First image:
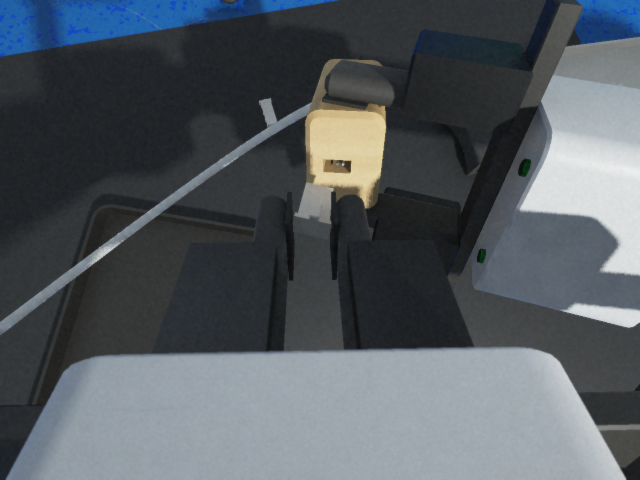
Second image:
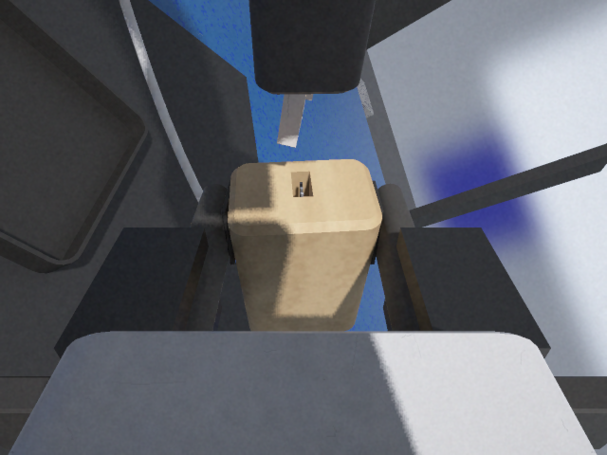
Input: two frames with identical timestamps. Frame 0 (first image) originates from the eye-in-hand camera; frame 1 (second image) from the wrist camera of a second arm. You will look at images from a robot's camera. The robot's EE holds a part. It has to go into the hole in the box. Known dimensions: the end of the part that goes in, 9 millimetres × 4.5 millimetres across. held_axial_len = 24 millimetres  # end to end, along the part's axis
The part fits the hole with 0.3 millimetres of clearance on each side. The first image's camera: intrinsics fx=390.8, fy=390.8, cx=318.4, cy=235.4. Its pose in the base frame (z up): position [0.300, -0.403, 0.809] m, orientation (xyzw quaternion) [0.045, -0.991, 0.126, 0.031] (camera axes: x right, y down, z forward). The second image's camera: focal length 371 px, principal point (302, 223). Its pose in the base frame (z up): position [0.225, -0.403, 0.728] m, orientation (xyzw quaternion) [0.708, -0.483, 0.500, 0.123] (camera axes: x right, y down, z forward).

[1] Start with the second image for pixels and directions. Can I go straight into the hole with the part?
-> No. Swing the part's tail end 9 degrees to the left, pivoting on its tip. Turn it 11 degrees anticlockwise, as seen from its tail end. Shift the part 3.2 mm to the right and 4.9 mm nearer to the camera. Then push it straight in.
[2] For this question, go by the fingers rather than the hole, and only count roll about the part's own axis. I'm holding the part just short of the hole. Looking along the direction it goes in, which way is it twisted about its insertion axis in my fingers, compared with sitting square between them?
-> Clockwise
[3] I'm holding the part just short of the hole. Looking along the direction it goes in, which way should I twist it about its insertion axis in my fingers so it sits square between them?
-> Counterclockwise
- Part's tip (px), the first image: (318, 191)
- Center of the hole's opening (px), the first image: (337, 166)
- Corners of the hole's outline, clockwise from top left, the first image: (323, 159), (351, 160), (350, 173), (323, 172)
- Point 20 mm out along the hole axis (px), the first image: (331, 199)
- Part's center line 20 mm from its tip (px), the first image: (312, 220)
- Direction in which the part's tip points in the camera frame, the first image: [0.08, -0.51, 0.85]
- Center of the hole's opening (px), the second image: (301, 183)
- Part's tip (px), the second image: (288, 135)
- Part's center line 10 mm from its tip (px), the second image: (295, 98)
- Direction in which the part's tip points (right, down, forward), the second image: [-0.17, 0.63, 0.75]
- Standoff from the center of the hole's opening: 11.5 mm
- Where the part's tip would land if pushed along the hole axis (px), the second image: (289, 171)
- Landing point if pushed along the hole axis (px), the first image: (322, 172)
